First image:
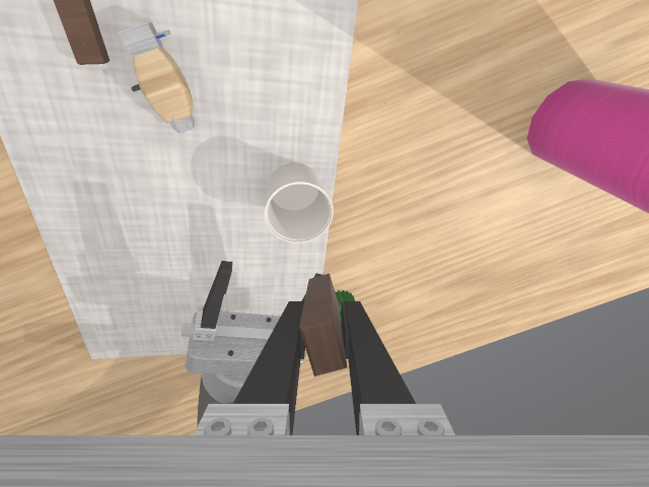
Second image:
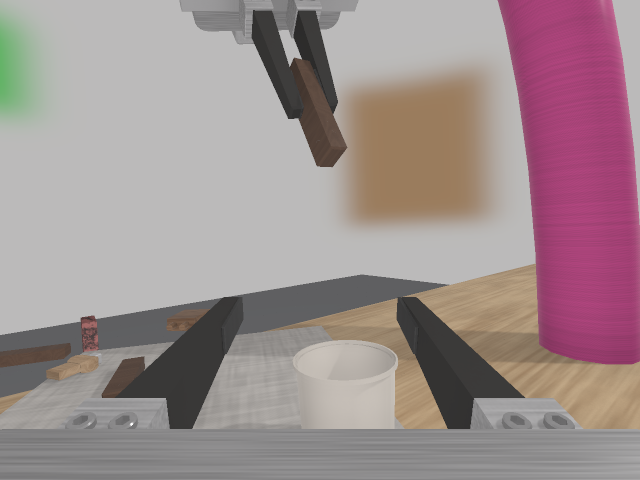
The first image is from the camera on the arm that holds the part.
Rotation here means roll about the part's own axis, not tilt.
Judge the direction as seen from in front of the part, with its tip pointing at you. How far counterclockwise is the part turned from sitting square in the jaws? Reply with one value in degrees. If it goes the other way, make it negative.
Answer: -16
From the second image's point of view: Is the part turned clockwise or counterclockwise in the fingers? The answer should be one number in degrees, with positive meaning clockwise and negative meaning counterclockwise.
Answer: 16
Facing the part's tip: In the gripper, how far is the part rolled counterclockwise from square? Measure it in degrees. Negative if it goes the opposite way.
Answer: -16
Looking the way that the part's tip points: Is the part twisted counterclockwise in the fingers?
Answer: Yes
